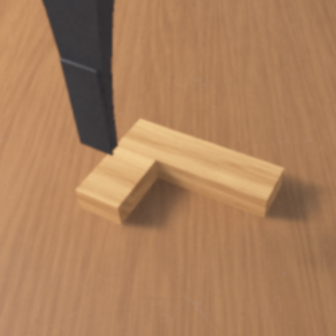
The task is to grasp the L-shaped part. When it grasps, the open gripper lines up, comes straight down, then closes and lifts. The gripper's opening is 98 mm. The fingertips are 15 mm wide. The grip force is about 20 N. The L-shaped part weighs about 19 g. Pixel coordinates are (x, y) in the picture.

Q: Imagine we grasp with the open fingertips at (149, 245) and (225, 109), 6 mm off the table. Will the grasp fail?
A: No
